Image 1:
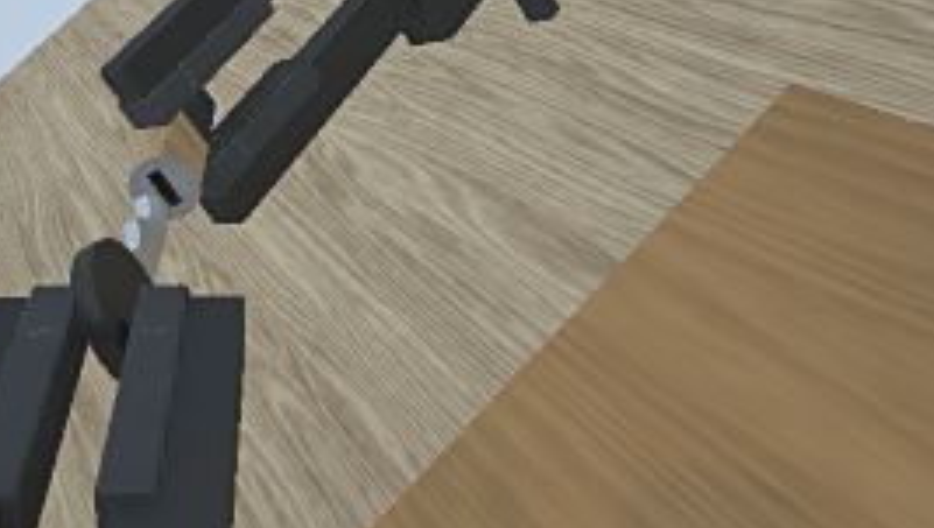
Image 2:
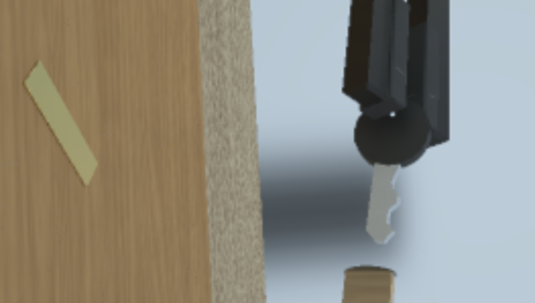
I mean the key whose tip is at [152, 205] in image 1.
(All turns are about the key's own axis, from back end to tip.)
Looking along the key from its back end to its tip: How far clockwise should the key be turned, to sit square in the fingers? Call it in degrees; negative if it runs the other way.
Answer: 28
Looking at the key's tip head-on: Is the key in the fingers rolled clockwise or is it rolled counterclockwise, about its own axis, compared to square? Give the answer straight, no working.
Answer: Clockwise
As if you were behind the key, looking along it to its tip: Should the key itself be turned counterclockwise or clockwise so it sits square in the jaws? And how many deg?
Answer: Clockwise, 28 degrees
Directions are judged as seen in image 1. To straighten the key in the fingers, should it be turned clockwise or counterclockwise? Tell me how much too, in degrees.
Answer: Clockwise, 28 degrees
